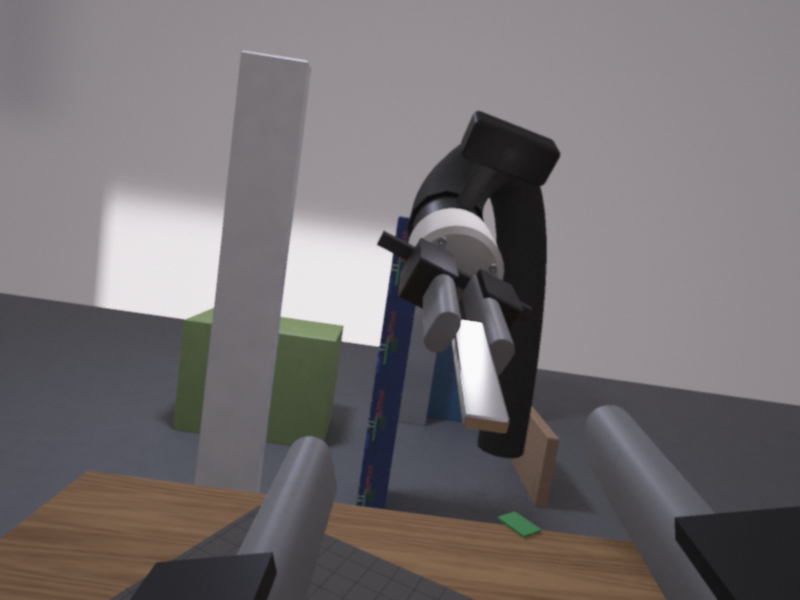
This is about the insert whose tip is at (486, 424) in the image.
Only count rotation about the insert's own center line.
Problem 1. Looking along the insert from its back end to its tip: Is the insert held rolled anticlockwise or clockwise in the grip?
Clockwise

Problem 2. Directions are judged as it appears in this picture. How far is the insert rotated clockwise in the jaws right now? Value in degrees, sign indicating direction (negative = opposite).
-20

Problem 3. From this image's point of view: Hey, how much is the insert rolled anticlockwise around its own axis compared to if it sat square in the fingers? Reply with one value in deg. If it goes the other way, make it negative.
20
